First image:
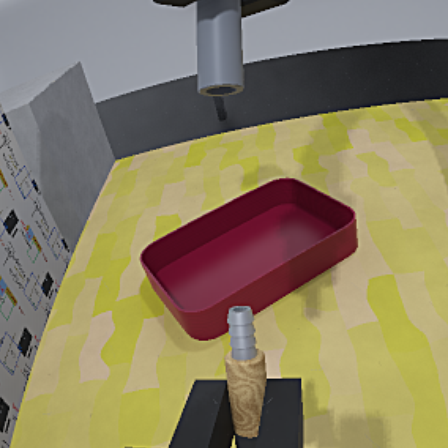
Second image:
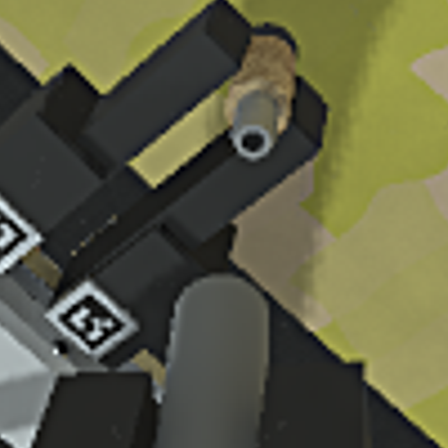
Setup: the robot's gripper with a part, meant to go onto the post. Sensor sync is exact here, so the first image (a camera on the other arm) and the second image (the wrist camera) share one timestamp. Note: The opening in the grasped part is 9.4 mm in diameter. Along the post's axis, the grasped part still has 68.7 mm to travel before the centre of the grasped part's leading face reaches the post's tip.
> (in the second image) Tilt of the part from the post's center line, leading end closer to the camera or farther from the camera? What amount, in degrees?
5° farther
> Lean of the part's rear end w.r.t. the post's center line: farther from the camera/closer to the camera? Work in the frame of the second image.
closer
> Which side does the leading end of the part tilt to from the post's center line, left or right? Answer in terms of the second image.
left
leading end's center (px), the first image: (221, 90)
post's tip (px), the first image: (239, 309)
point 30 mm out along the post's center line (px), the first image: (232, 215)
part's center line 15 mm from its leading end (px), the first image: (219, 45)
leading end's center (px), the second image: (221, 317)
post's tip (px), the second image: (252, 141)
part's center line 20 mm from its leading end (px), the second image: (216, 385)
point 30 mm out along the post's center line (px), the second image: (241, 210)
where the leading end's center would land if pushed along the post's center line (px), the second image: (251, 133)
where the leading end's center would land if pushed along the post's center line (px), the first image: (235, 308)
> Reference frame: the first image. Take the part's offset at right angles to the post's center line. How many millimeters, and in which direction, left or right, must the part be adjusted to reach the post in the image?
1.2 mm, right
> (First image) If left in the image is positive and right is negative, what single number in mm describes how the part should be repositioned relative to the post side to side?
-1.2 mm
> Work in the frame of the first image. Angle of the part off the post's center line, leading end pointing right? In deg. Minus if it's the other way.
0
